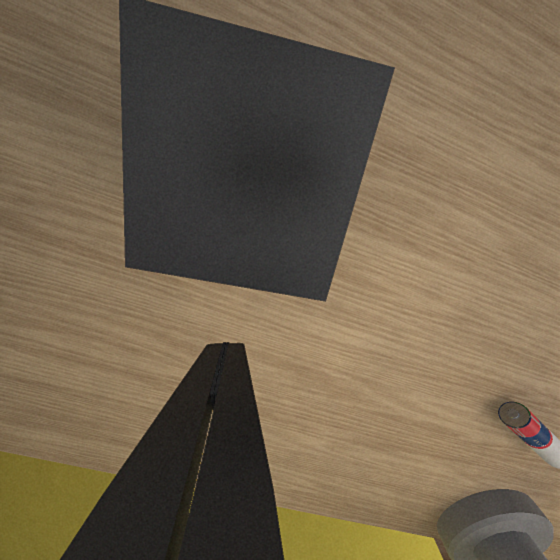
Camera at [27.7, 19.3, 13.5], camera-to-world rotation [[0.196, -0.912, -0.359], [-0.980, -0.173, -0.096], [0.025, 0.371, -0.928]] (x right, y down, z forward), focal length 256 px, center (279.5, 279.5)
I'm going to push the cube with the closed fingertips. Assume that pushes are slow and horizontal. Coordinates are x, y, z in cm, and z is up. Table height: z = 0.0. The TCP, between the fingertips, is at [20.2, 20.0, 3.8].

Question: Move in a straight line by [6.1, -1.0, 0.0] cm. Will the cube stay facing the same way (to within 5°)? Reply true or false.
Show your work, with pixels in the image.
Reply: The push goes from [227, 349] to [275, 220].
In the image, it goes mostly up.
The center of mass is at [252, 178].
The push's line passes right of the center of mass.
Pushing up, right of the center of mass, turns it counterclockwise.
Answer: false
